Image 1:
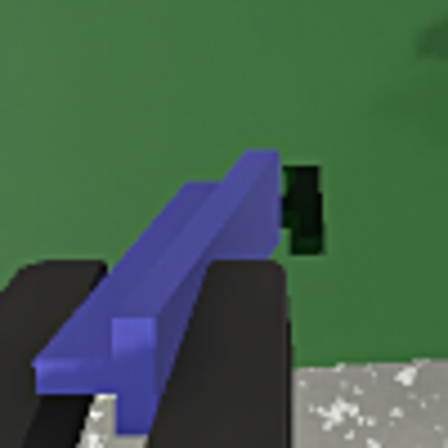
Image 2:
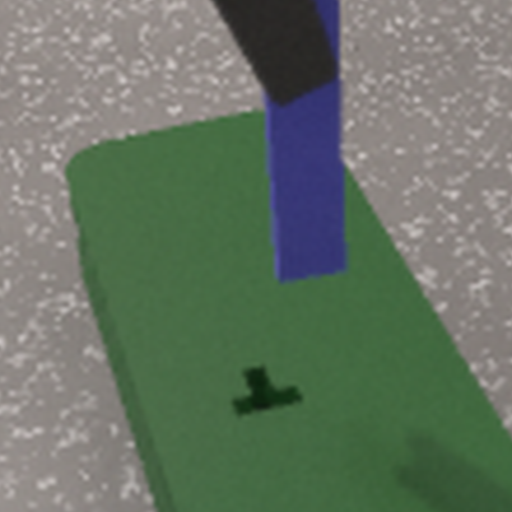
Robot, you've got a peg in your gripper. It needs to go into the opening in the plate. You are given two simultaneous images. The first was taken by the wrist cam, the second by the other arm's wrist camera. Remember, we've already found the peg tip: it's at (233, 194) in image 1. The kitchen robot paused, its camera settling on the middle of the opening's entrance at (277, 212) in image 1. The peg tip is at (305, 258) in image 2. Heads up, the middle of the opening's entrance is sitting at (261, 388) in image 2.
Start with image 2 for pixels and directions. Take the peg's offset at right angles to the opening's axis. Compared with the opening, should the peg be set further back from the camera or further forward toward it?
Further forward
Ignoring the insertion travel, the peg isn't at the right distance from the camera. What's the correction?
Bring it closer to the camera.
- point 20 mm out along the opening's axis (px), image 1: (231, 282)
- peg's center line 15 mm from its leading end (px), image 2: (299, 135)
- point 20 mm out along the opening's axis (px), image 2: (250, 242)
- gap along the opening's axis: 16.4 mm
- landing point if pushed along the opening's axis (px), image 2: (311, 376)
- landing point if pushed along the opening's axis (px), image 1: (270, 144)
